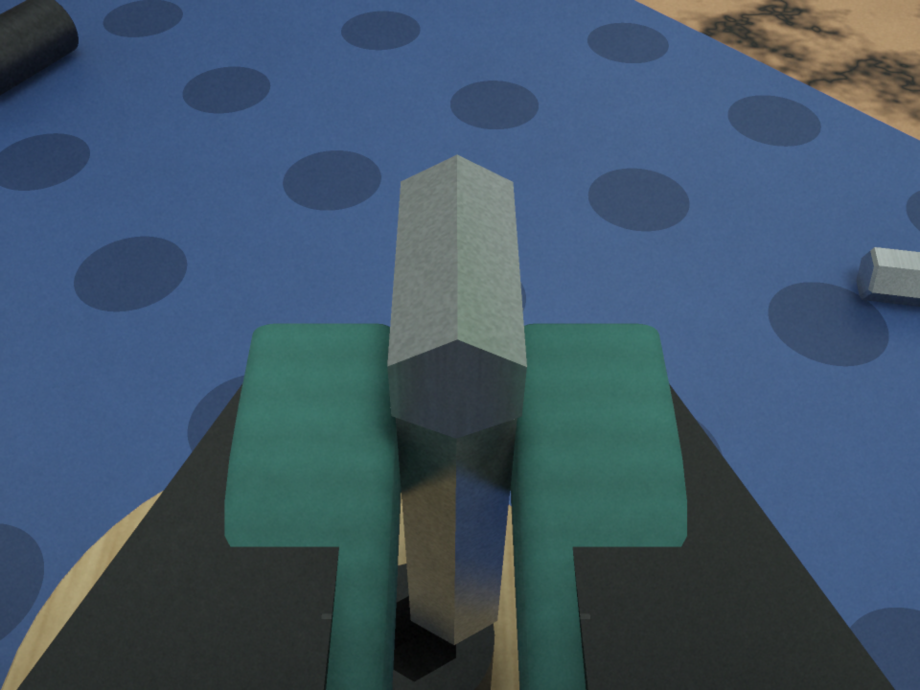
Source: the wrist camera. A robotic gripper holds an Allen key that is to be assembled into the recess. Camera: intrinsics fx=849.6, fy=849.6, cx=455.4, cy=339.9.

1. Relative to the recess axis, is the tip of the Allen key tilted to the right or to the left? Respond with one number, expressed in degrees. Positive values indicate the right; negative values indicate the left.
0

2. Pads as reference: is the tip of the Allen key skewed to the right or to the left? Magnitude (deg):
0°

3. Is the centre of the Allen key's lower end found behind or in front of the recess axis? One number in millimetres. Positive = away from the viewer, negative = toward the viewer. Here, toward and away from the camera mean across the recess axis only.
-0.8

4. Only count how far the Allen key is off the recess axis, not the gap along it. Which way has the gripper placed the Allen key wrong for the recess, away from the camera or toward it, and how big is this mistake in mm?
Toward the camera, 0.8 mm.

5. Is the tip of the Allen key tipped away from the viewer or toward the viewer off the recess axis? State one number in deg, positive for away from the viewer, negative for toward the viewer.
0

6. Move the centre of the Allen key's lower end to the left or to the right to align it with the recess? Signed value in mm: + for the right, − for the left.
-3.5

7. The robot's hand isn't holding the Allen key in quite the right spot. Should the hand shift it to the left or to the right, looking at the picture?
It should shift it to the left.

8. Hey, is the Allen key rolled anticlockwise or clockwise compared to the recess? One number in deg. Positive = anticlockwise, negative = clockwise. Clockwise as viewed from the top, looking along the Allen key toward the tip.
0

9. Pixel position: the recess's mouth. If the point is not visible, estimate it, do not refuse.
[415, 635]

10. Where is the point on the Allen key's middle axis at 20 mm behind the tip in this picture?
[455, 461]

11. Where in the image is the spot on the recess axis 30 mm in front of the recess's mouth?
[399, 441]

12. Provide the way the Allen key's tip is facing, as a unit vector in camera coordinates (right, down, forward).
[-0.01, 0.68, 0.73]

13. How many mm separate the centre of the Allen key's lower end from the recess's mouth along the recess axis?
8.3 mm

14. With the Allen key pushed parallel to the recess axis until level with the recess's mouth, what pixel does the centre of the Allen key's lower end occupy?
[454, 641]
